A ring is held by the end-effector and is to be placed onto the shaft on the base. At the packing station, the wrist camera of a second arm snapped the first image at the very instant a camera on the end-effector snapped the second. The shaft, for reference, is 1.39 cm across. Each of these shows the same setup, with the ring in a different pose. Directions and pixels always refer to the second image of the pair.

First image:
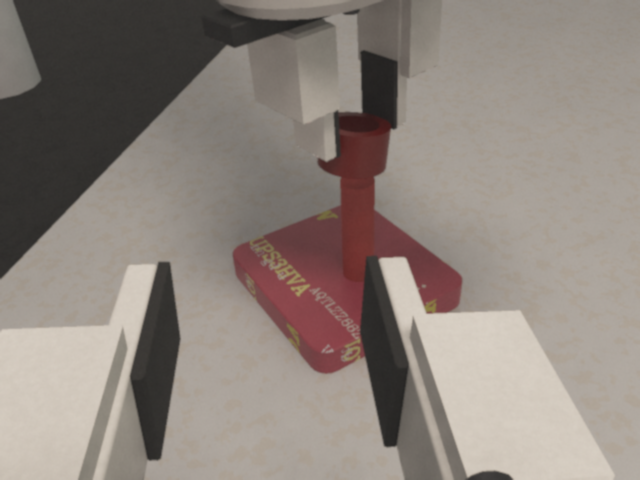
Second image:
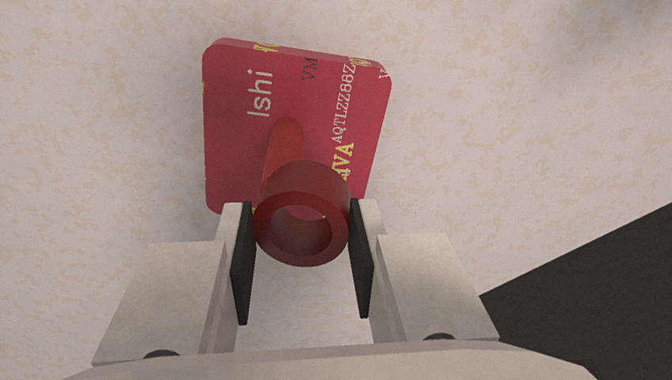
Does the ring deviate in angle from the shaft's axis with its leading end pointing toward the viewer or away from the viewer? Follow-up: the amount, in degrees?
toward, 1°
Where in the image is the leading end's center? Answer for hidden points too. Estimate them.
x=308, y=197
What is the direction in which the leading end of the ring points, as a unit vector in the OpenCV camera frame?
[0.09, -0.55, 0.83]
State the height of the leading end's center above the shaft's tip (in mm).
13 mm

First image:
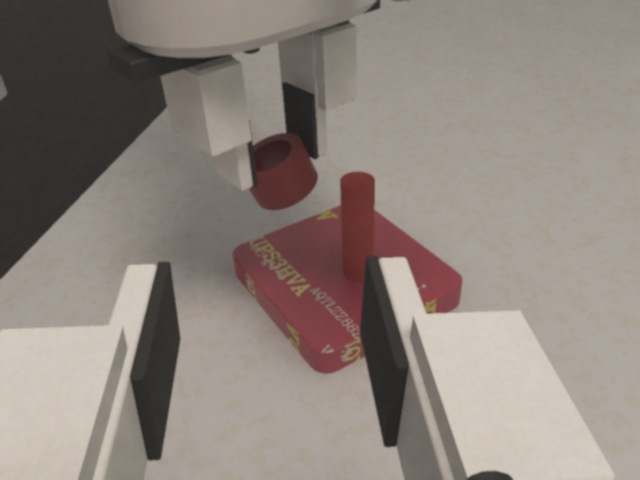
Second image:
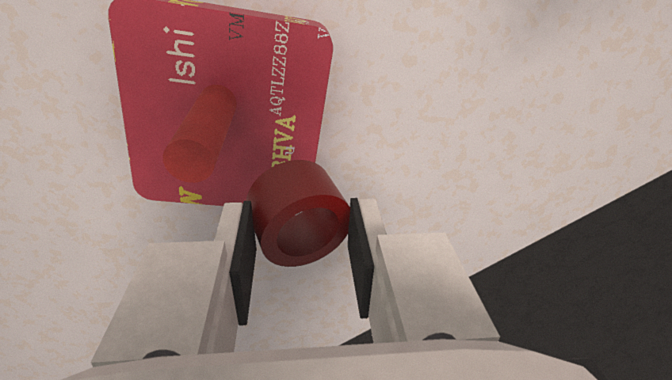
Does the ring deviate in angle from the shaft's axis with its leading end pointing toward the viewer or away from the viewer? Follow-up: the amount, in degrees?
toward, 1°
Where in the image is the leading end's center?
x=289, y=195
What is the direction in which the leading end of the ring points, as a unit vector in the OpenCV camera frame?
[-0.40, -0.60, 0.69]
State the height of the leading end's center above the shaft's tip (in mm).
5 mm

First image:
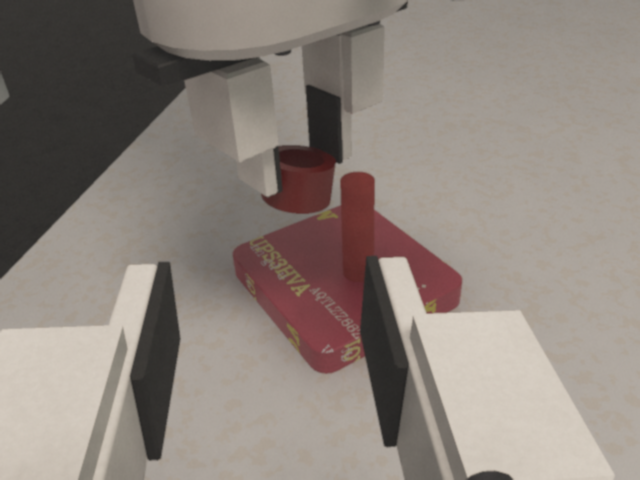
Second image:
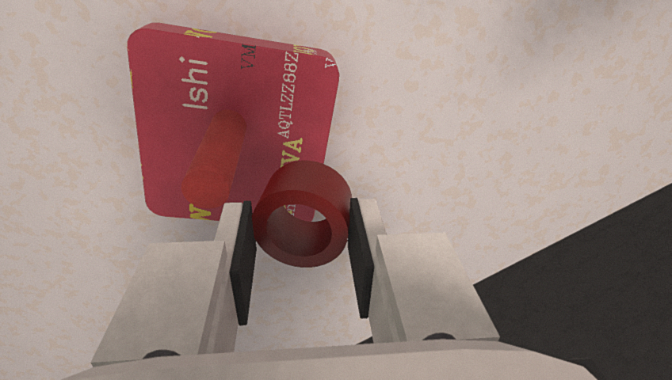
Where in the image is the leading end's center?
x=309, y=198
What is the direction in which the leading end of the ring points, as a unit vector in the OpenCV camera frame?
[0.12, -0.53, 0.84]
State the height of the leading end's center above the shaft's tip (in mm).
5 mm

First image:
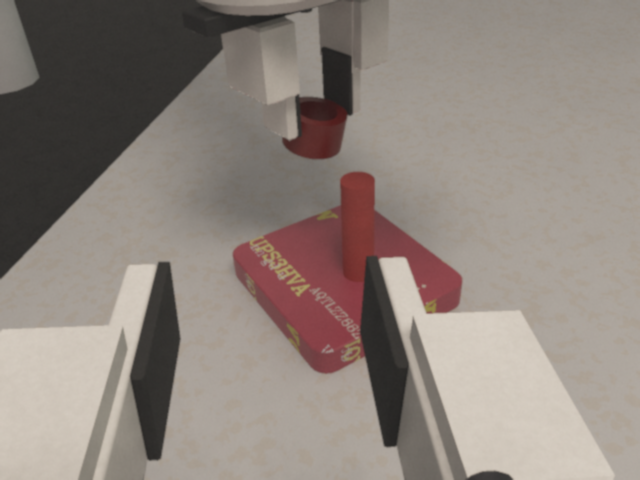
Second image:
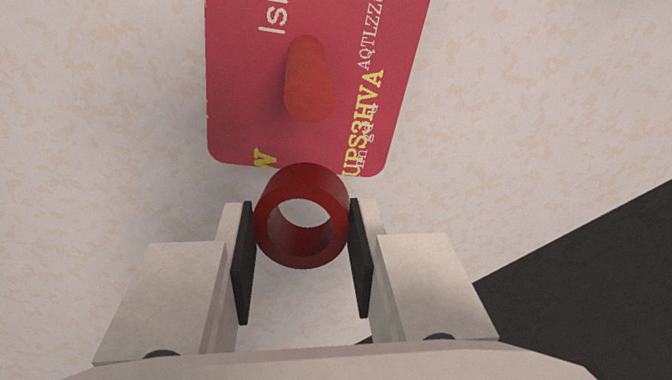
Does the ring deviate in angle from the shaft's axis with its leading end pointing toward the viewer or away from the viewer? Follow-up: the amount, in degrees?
away, 10°
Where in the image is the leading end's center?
x=306, y=202
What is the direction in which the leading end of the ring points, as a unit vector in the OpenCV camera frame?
[0.04, -0.40, 0.91]
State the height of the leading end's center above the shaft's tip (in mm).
4 mm
